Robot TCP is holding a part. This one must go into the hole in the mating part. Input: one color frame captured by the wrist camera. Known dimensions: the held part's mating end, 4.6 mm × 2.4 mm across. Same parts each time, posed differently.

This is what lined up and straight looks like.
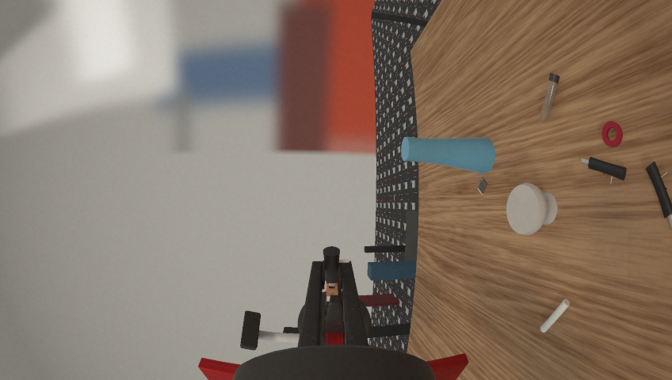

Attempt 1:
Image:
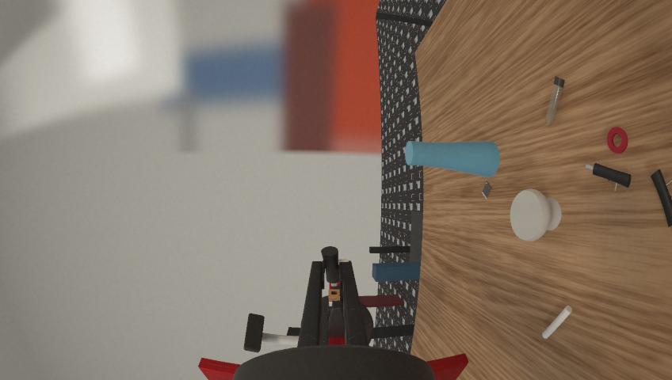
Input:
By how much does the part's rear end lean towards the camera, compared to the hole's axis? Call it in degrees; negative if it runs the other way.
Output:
0
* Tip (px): [334, 285]

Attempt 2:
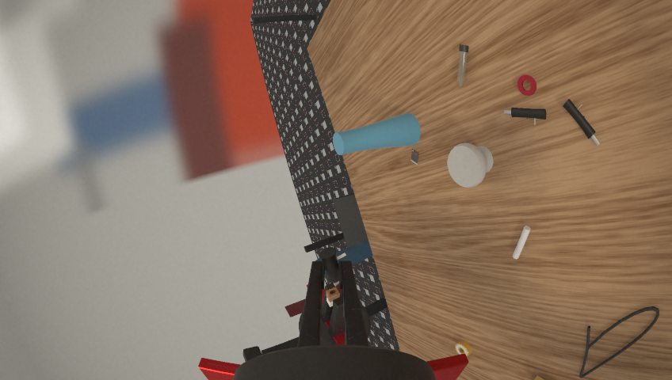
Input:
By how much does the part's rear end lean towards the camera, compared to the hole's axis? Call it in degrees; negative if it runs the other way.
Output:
3
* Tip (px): [336, 283]
